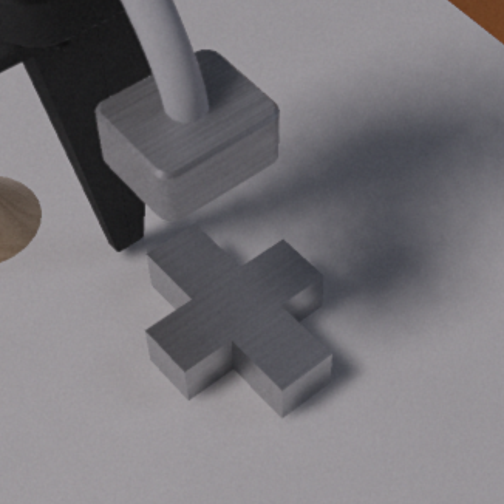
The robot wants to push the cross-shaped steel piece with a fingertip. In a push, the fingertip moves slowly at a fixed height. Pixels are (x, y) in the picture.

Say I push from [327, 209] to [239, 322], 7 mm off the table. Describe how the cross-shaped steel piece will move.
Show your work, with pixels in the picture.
In the picture, it goes mostly down.
The center of mass is at [237, 317]. Projected to the push's height, it's at [237, 322].
The push's line passes through the center of mass.
Pushing down, through the center of mass, slides it with almost no turn.
Answer: It slides along with almost no turn.
